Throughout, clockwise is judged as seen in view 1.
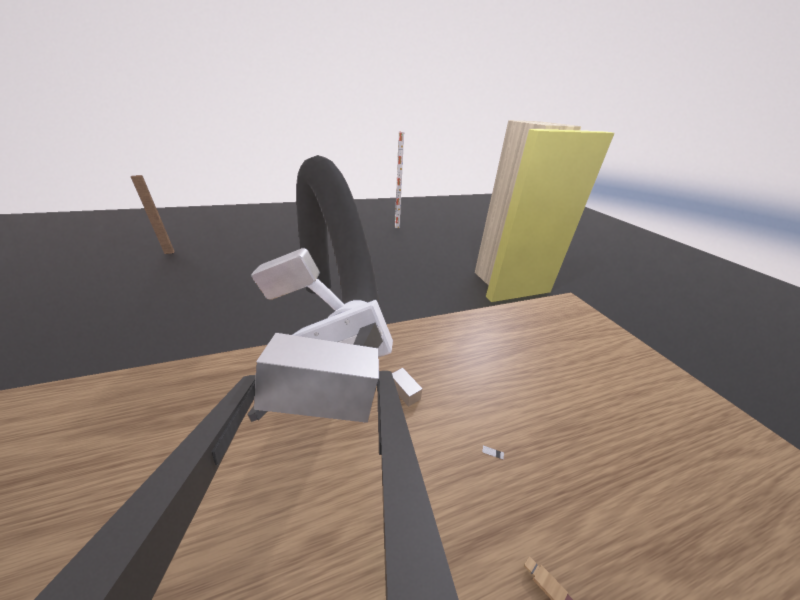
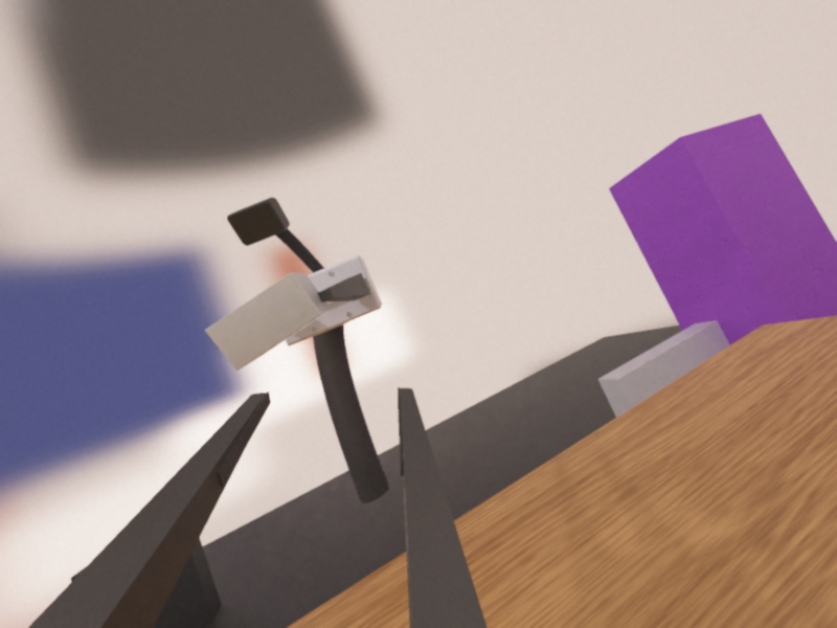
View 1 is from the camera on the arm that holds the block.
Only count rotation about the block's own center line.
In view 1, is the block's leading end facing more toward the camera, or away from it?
Away
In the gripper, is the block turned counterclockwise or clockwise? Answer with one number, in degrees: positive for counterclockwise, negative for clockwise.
-11.5
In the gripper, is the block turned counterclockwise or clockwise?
Clockwise
